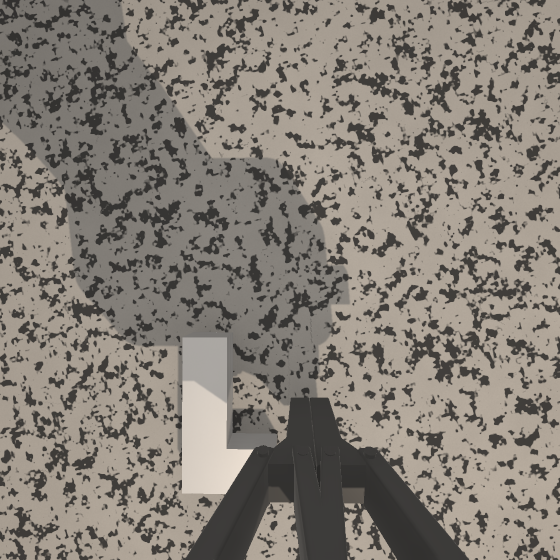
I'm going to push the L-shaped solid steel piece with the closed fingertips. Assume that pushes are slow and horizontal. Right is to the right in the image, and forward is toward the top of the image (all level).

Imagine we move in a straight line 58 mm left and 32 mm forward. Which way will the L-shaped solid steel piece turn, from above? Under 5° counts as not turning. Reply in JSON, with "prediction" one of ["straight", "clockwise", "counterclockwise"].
{"prediction": "counterclockwise"}
